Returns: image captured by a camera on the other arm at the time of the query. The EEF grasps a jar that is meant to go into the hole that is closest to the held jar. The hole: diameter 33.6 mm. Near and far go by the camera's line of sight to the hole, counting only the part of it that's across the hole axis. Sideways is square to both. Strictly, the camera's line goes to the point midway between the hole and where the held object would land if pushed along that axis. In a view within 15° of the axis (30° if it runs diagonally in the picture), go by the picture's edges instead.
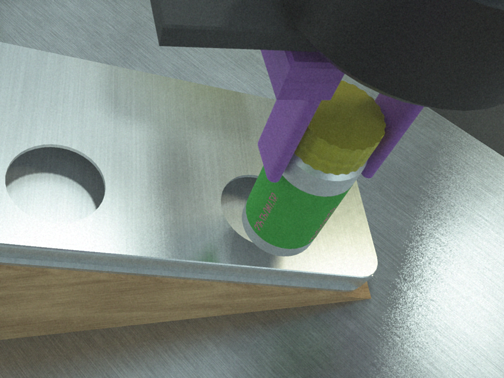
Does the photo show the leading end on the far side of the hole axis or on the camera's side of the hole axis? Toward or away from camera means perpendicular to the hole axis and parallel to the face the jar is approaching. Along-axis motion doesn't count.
Camera's side
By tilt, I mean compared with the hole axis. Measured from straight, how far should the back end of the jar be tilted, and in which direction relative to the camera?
6.2°, away from the camera
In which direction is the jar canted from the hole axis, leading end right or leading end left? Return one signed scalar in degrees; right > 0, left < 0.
+5.0
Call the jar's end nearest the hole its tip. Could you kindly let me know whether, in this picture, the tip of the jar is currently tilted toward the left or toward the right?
The tip is tilted toward the right.
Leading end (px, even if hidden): (277, 225)
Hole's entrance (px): (260, 209)
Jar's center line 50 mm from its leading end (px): (325, 142)
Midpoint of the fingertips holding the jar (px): (316, 159)
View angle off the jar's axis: 35.5°
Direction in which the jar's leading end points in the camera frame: [-0.26, 0.55, 0.79]
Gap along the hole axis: 0.010 m
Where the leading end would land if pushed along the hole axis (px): (266, 238)
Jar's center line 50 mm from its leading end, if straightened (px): (343, 141)
